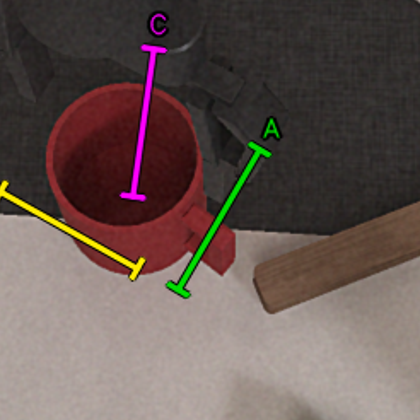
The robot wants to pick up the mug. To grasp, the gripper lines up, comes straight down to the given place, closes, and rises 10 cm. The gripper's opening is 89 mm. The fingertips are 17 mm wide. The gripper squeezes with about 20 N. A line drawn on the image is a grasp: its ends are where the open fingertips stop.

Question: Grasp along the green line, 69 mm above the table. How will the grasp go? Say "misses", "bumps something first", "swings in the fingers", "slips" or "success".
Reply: success
